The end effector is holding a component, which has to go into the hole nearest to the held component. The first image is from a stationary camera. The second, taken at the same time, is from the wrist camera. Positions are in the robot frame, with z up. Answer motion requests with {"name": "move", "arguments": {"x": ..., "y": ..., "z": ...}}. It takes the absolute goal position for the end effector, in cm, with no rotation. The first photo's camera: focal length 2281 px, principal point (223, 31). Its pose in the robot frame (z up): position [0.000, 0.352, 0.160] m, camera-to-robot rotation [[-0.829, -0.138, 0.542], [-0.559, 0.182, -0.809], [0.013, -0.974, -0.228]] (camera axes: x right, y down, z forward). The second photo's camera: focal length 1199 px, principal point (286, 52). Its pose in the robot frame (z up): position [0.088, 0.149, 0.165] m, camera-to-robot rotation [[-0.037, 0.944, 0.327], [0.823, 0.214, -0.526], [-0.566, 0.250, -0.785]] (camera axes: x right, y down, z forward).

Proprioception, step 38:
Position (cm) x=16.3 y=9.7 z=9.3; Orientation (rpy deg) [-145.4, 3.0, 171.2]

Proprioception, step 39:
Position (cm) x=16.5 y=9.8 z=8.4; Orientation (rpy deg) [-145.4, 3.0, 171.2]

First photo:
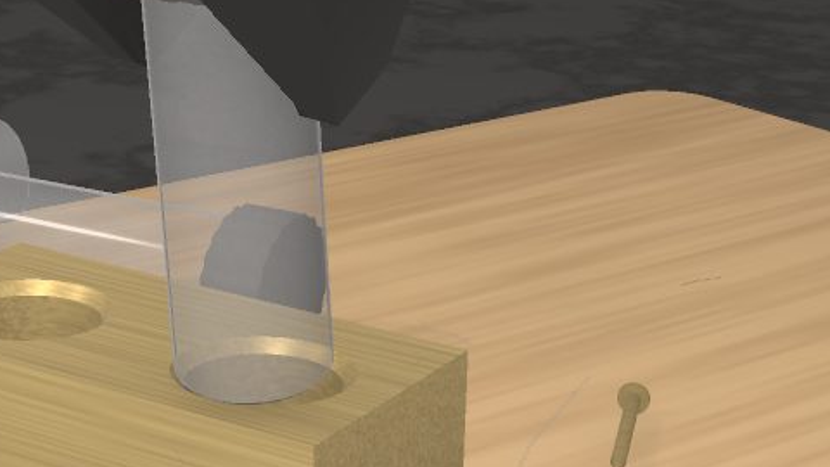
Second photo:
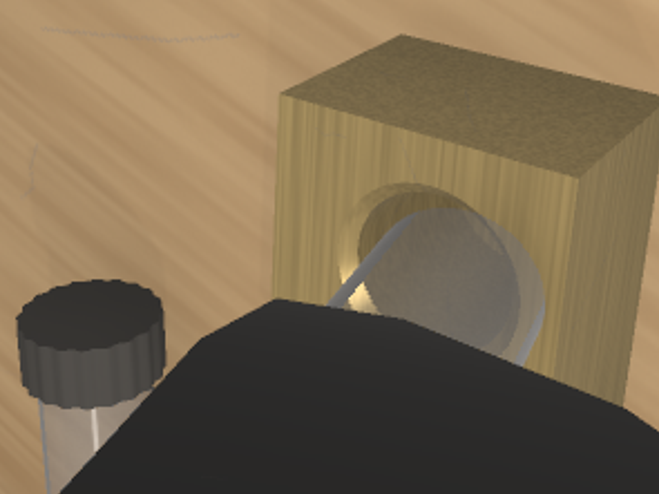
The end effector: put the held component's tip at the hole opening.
{"name": "move", "arguments": {"x": 16.8, "y": 9.2, "z": 8.1}}

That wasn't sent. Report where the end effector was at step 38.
x=16.3 y=9.7 z=9.3

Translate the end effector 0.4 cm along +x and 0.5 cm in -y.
{"name": "move", "arguments": {"x": 16.9, "y": 9.3, "z": 8.4}}

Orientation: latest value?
[-145.4, 3.0, 171.2]
